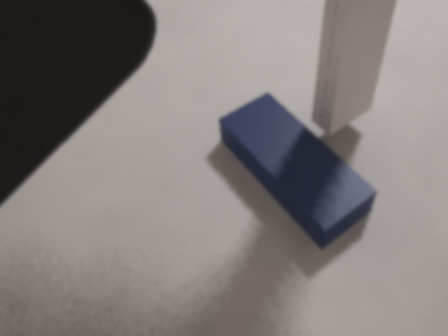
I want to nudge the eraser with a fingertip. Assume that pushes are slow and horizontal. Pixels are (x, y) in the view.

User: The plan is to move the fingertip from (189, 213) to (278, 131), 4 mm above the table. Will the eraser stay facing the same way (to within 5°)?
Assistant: No.
